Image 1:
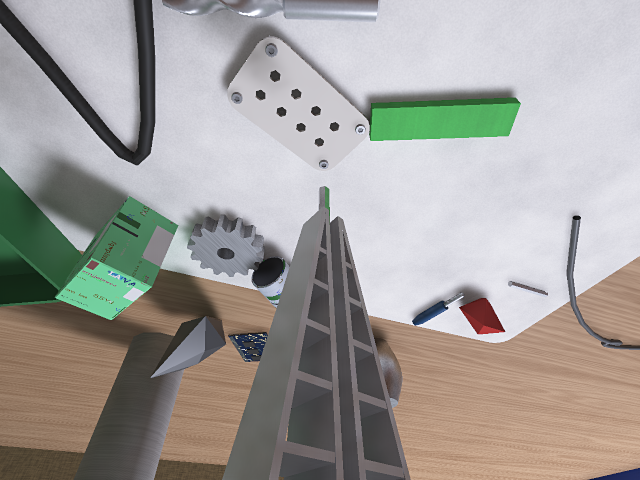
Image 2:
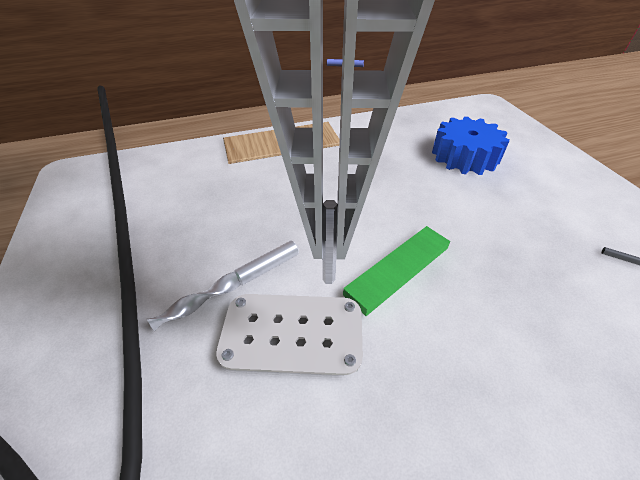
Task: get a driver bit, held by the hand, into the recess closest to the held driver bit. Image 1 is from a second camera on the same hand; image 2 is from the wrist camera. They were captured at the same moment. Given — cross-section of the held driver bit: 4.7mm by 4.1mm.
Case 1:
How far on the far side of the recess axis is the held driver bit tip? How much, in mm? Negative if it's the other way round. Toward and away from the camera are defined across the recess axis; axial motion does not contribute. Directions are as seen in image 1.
-2
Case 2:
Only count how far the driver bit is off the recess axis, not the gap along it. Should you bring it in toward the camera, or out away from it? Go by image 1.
Out away from it
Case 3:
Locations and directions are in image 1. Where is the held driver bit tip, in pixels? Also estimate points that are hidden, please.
[323, 190]
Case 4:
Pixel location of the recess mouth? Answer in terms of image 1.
[319, 142]
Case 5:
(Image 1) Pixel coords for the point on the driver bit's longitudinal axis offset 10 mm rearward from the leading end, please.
[323, 205]
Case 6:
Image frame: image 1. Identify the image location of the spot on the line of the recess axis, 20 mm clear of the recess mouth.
[318, 164]
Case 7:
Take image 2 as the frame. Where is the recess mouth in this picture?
[327, 342]
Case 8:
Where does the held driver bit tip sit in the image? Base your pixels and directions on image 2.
[328, 279]
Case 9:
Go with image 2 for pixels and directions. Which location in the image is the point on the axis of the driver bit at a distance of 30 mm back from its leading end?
[329, 218]
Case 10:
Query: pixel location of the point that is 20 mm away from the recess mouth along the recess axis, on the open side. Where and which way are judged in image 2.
[327, 319]
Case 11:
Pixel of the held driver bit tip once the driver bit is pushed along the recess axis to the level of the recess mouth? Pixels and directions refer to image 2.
[327, 336]
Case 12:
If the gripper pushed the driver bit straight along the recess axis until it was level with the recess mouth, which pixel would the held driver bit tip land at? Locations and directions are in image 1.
[323, 138]
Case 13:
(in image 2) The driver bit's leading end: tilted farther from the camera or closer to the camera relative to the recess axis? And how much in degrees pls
0 degrees
